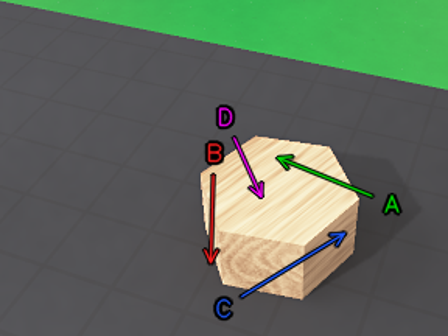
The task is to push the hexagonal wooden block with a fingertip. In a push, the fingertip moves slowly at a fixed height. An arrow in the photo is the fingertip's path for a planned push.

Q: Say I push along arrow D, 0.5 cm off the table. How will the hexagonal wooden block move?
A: It slides along with almost no turn.
